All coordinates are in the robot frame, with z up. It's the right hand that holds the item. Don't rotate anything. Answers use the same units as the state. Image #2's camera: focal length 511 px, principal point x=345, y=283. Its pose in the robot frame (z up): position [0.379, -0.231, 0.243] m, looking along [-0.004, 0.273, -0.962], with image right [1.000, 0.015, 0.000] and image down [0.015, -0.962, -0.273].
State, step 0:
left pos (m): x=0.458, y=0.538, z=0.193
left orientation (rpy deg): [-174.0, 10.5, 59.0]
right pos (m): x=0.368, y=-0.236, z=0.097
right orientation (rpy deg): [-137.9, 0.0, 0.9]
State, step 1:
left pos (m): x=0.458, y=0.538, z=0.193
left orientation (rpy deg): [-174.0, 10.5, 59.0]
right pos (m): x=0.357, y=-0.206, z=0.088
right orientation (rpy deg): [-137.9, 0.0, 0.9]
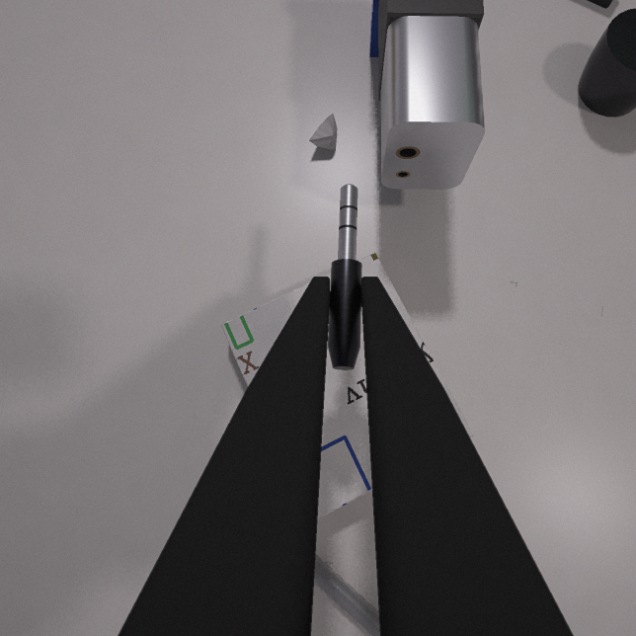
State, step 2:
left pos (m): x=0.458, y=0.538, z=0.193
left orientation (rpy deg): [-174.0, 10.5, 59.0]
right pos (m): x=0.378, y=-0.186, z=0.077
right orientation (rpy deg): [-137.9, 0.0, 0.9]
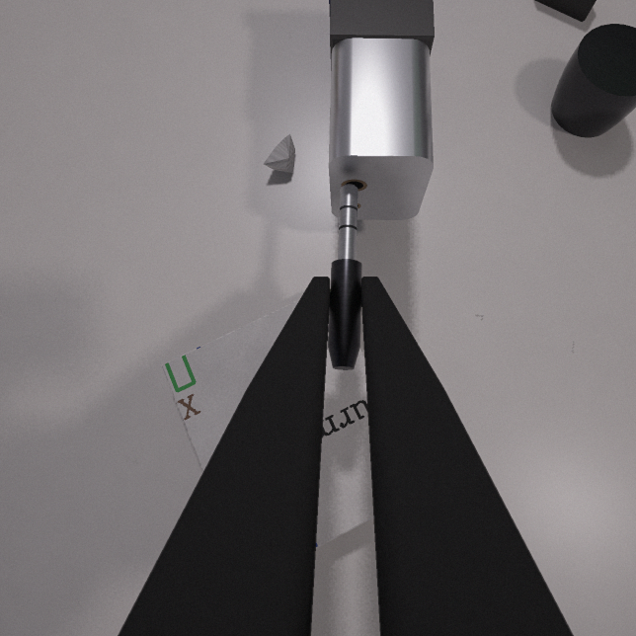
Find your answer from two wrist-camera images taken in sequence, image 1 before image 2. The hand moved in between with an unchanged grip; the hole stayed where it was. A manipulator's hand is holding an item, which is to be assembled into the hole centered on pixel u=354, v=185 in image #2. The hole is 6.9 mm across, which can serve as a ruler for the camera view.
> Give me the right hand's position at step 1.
x=0.357, y=-0.206, z=0.088
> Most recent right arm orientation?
[-137.9, 0.0, 0.9]
